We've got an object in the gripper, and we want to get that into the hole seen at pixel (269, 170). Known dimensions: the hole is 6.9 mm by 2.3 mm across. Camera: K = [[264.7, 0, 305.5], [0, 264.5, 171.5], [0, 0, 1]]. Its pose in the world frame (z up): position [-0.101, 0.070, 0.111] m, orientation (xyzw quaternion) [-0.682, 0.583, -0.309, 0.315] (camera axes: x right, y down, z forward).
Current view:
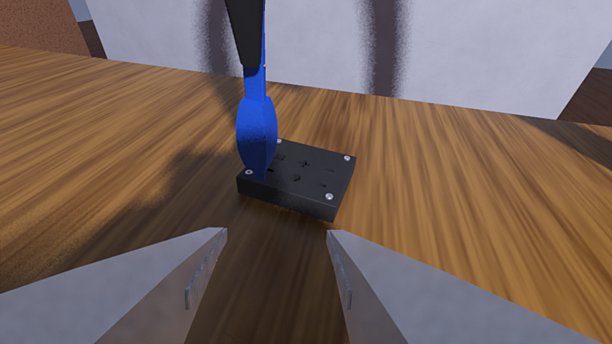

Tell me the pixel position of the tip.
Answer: (259, 179)

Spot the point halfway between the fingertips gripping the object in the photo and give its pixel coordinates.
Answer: (252, 62)

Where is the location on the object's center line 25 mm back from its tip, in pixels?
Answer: (258, 143)

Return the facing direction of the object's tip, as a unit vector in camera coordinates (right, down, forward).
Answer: [-0.09, 0.70, 0.71]

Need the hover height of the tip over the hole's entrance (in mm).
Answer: 4.6

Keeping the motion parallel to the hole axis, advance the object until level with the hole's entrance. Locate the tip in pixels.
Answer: (260, 185)

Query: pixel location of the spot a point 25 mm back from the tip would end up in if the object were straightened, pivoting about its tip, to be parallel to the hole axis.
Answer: (257, 139)

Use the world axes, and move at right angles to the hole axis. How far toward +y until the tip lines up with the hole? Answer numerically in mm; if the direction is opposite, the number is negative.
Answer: -1.5

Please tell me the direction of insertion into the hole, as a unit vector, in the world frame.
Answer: [0.00, 0.00, -1.00]

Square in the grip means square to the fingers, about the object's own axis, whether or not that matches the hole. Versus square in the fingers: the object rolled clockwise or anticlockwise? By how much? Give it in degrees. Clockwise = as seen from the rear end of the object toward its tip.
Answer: Can't tell exactly from this view: probably between 46 deg clockwise and 7 deg clockwise. I'd look again from closer, or from another side.

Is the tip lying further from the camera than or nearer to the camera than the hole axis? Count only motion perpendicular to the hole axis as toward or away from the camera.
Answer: Nearer

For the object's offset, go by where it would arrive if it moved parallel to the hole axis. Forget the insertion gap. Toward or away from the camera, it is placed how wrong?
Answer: Too much toward the camera

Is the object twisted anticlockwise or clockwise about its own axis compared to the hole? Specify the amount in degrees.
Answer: Hard to tell from this view: somewhere between 16 deg clockwise and 23 deg anticlockwise. I'd look again from closer, or from another side.

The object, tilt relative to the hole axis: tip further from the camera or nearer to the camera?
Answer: Further
